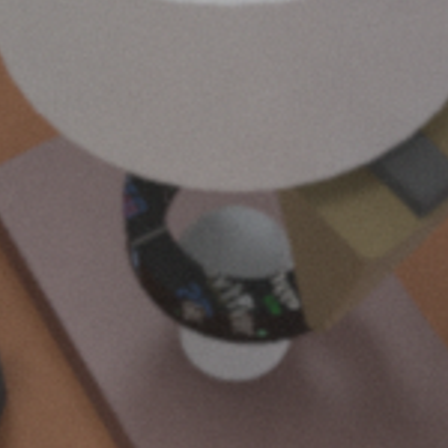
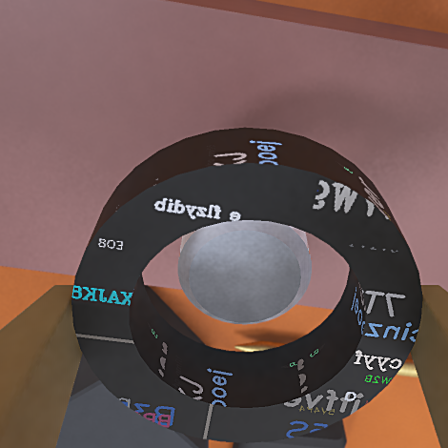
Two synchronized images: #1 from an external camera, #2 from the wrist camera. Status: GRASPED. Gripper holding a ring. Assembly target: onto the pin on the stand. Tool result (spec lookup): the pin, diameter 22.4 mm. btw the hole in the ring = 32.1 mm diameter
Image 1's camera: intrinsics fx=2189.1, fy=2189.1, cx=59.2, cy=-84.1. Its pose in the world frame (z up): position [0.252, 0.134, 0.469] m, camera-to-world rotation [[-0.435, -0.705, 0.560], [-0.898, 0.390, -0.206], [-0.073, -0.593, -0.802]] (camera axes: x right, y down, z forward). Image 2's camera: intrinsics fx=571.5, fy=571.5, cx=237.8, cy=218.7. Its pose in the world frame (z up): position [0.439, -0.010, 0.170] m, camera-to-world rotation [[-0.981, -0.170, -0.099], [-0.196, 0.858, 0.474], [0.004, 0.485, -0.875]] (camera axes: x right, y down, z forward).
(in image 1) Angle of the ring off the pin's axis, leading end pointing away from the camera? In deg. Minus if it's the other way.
0
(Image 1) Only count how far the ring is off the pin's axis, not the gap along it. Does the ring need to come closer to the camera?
Yes.
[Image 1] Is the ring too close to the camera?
No.
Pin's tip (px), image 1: [233, 252]
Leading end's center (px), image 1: [249, 231]
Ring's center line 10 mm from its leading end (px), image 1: [249, 206]
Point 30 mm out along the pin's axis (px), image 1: [231, 174]
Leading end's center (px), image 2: [245, 272]
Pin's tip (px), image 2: [244, 278]
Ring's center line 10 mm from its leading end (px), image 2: [246, 312]
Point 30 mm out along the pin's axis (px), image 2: [248, 424]
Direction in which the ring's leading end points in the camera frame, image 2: [-0.01, -0.48, 0.88]
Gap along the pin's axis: 4 mm
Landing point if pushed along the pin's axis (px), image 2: [245, 258]
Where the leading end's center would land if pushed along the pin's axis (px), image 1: [249, 241]
